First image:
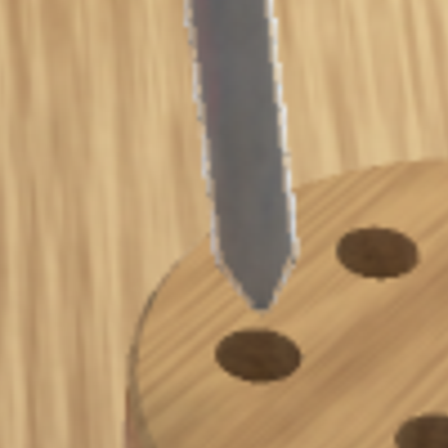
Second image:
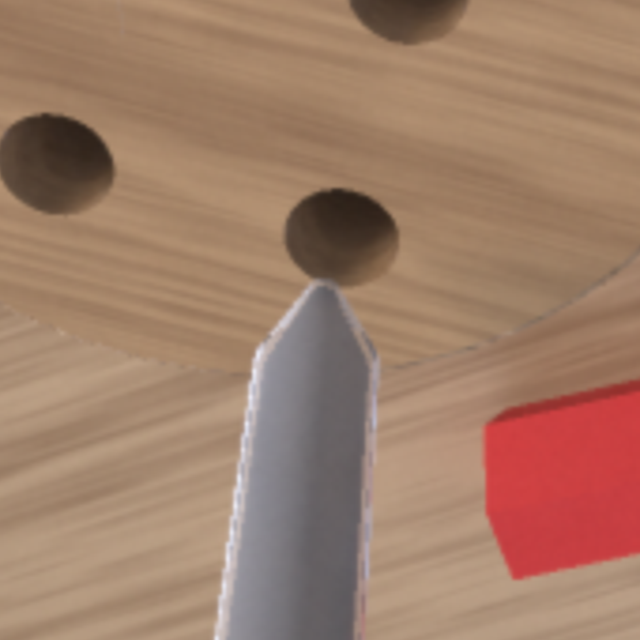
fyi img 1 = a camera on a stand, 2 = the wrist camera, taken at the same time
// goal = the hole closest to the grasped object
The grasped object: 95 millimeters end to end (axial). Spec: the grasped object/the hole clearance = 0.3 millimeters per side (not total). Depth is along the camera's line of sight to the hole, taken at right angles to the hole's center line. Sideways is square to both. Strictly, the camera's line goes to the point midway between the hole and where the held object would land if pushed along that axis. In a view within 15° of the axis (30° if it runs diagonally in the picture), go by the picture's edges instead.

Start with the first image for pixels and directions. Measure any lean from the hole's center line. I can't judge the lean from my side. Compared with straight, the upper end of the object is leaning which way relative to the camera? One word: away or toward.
toward
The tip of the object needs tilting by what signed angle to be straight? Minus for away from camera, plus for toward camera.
+7°
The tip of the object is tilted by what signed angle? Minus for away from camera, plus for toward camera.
-7°
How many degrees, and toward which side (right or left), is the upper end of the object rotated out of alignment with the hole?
8° to the left
